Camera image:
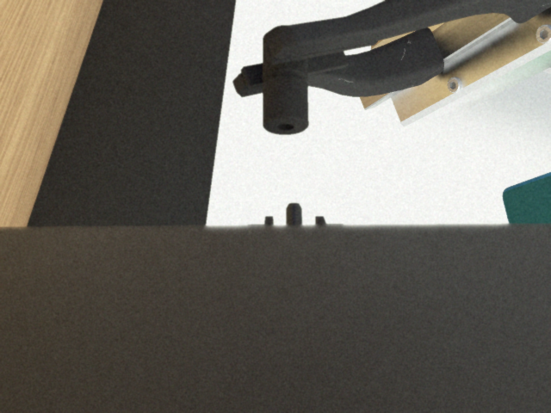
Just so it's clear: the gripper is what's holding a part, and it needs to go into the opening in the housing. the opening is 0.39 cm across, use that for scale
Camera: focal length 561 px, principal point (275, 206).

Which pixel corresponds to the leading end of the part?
(293, 203)
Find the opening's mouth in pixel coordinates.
(285, 127)
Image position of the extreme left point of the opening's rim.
(277, 127)
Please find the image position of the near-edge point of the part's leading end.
(293, 202)
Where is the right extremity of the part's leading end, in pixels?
(299, 203)
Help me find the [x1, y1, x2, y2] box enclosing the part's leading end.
[288, 202, 299, 205]
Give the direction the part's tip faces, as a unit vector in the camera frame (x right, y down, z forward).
[-0.01, -0.97, 0.25]
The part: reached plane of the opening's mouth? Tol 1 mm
no
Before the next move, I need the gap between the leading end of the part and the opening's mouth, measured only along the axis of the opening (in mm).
18.0
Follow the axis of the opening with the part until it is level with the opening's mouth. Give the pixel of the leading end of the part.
(292, 127)
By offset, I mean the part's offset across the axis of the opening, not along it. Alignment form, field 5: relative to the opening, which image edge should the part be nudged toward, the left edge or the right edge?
Left edge
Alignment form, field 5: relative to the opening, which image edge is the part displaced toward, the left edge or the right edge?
Right edge
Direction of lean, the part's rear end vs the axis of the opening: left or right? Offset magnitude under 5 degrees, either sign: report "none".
none
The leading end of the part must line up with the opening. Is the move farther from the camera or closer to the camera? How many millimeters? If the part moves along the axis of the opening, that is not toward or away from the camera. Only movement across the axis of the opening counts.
0.1 mm closer
